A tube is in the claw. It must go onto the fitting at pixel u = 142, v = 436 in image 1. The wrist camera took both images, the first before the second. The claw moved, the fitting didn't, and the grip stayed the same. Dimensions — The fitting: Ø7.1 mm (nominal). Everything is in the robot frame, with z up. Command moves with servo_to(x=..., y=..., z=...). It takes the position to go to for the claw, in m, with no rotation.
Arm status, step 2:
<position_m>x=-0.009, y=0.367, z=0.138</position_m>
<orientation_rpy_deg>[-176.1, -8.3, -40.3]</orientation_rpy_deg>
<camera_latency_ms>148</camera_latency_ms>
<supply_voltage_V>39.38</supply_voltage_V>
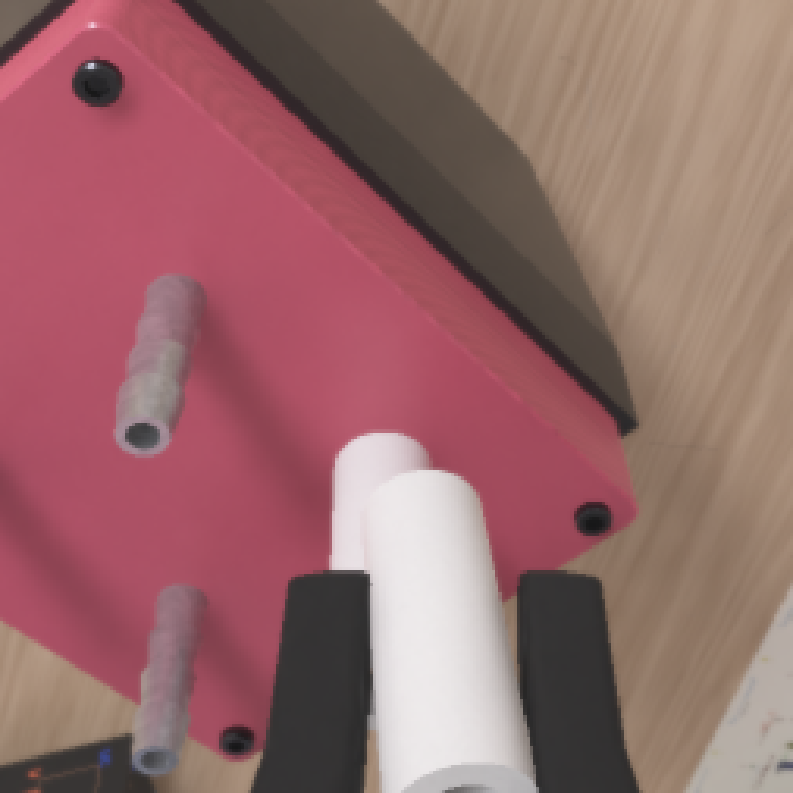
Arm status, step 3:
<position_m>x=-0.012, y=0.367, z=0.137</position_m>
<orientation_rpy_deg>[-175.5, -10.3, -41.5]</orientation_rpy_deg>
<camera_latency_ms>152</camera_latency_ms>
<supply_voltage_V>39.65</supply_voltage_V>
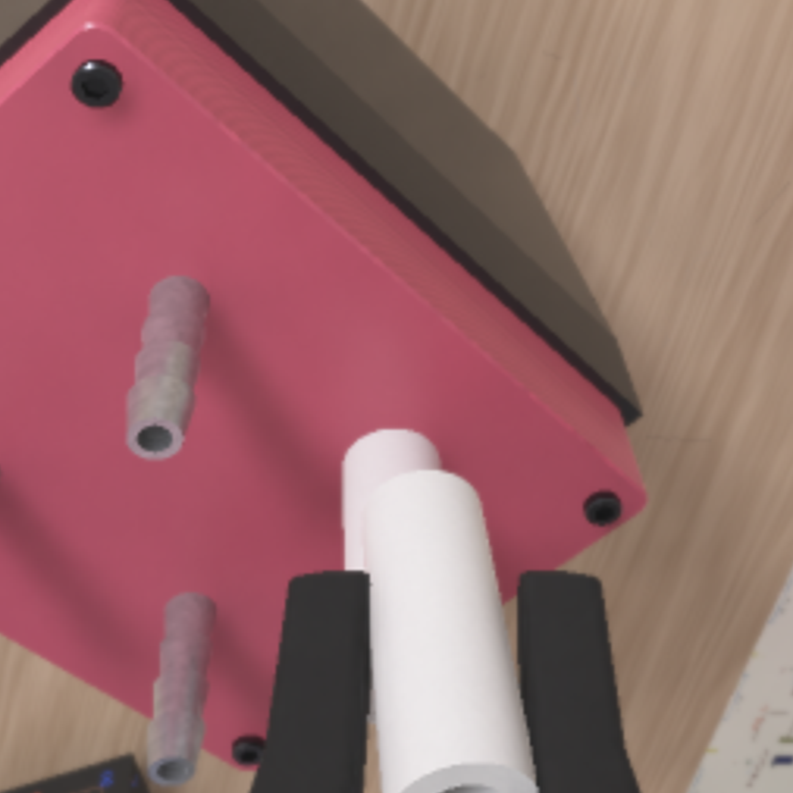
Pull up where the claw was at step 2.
x=-0.009, y=0.367, z=0.138
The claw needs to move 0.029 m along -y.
servo_to(x=-0.012, y=0.338, z=0.137)
